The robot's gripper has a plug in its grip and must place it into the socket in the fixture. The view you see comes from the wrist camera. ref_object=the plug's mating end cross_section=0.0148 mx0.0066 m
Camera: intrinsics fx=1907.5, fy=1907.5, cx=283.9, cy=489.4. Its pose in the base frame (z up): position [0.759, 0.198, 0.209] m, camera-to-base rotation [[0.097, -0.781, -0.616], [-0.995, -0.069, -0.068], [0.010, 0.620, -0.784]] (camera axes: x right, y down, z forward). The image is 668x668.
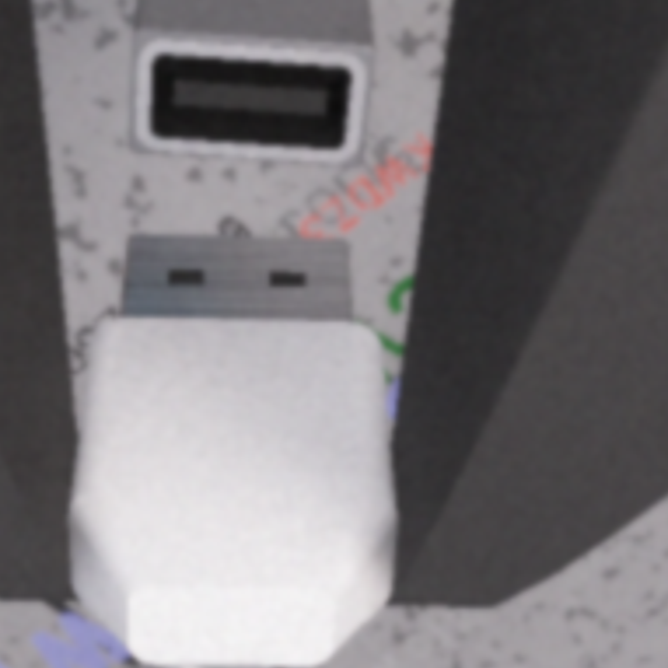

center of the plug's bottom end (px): (237, 275)
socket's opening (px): (250, 102)
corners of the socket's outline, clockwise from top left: (151, 51), (354, 65), (344, 151), (148, 138)
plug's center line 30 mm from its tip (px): (232, 563)
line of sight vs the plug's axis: 32 degrees
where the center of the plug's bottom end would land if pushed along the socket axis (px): (240, 107)
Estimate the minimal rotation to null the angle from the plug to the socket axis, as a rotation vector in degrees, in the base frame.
[0, 0, 0]
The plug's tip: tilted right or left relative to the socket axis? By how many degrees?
0 degrees
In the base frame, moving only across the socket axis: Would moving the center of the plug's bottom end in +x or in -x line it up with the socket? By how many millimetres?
0 mm
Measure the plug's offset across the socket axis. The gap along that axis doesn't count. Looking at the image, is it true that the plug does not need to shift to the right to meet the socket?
No
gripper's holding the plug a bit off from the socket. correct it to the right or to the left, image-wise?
to the right
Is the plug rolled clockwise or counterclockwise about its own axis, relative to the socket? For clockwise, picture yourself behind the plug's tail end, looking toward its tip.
counterclockwise
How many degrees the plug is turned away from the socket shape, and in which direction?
3° counterclockwise
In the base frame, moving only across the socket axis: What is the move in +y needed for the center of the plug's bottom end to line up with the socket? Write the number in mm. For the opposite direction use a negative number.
-1
